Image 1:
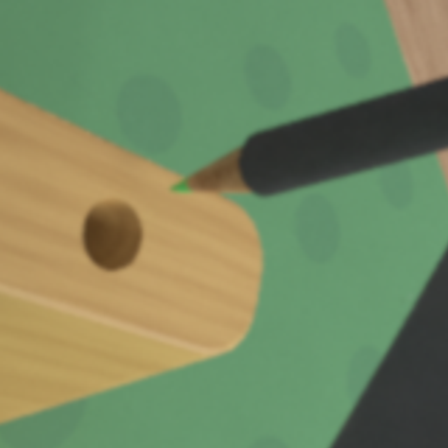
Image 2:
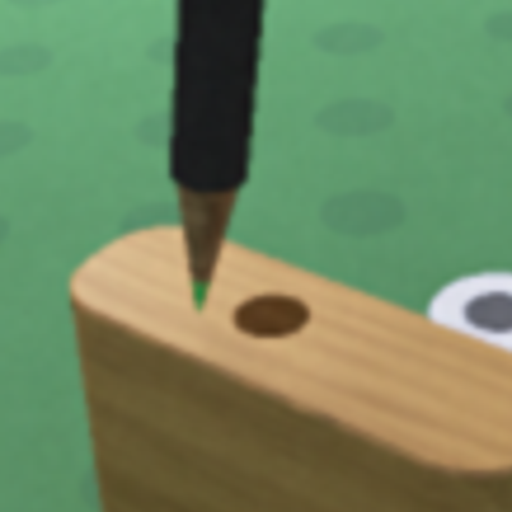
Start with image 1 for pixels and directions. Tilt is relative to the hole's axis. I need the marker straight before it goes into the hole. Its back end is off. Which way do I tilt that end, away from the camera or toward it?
Away from the camera.

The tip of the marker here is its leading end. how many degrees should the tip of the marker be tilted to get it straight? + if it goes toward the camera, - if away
+7°

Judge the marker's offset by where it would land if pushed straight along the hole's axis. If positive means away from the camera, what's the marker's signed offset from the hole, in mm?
+11.4 mm

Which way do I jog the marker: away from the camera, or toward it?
toward

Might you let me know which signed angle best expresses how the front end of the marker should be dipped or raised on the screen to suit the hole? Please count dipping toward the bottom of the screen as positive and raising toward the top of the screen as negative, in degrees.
+3°

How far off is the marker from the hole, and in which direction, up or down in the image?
4.1 mm up
